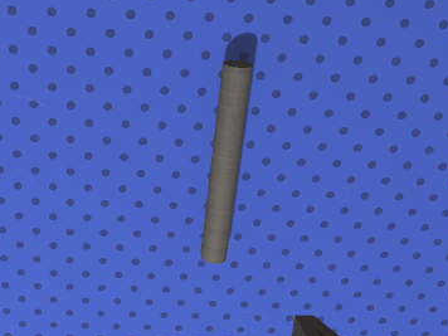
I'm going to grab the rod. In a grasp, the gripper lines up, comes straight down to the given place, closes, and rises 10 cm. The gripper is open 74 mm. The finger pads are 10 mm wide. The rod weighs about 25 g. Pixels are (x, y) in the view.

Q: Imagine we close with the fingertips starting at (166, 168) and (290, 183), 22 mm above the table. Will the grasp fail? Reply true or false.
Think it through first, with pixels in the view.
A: Way in: clear.
Between the pads: nothing. They close 5 mm short of it.
Answer: true
